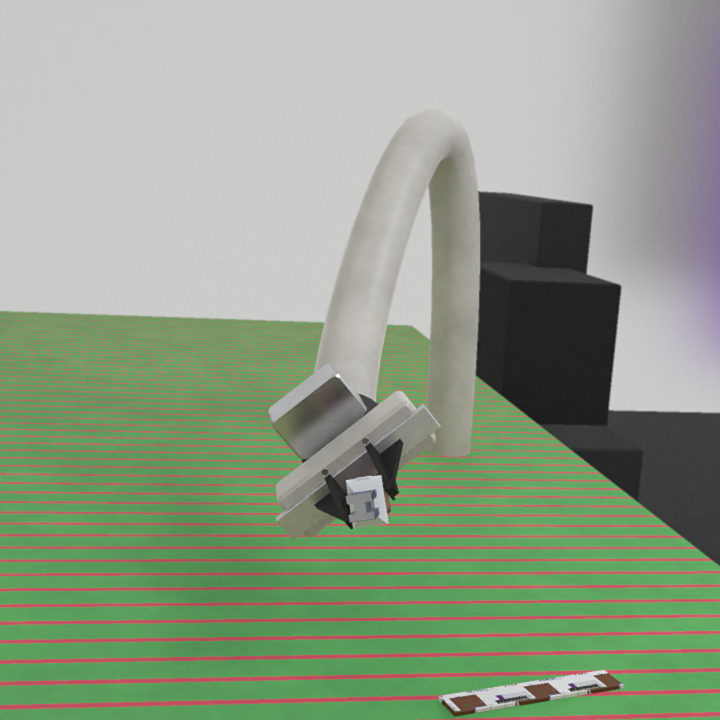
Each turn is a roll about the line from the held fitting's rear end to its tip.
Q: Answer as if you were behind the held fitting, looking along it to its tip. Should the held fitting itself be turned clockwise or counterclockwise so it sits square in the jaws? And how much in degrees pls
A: clockwise, 29.1°
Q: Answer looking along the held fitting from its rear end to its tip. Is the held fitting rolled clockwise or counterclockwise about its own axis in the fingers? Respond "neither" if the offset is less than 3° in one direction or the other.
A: counterclockwise
